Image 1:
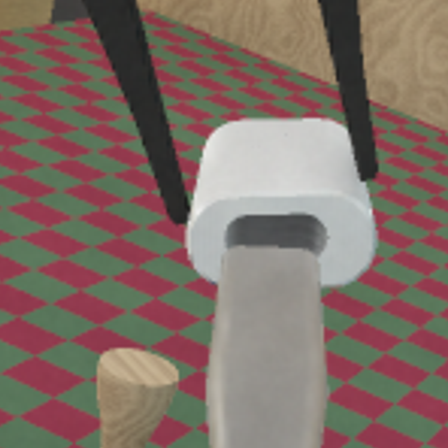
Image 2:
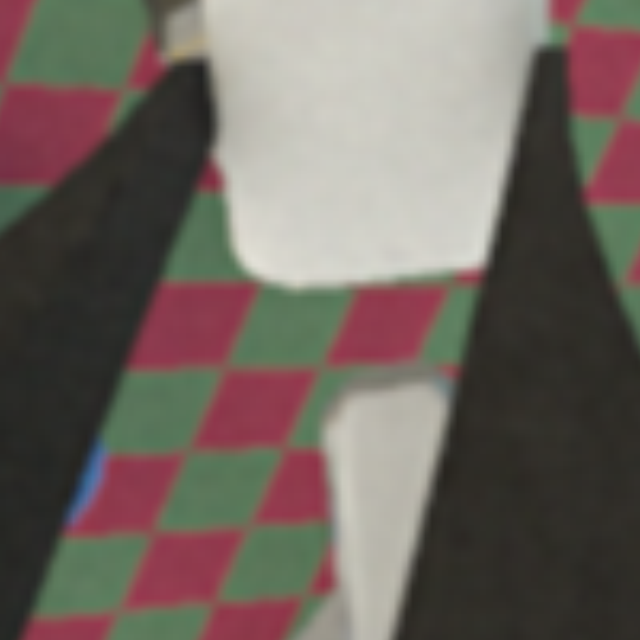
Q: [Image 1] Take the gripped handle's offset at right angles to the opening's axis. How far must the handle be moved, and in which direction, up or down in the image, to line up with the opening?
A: 1.6 mm down

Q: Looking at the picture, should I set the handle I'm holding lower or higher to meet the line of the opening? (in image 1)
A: lower

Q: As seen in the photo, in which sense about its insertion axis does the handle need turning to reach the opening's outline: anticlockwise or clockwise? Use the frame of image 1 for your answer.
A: anticlockwise

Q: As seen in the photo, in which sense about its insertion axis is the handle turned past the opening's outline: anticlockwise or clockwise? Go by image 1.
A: clockwise

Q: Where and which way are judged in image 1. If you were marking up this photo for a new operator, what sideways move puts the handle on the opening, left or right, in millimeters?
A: Right, 0.8 mm

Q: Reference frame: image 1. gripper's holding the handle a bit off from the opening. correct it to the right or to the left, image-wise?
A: to the right

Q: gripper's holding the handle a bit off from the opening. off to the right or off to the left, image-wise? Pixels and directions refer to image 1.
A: to the left
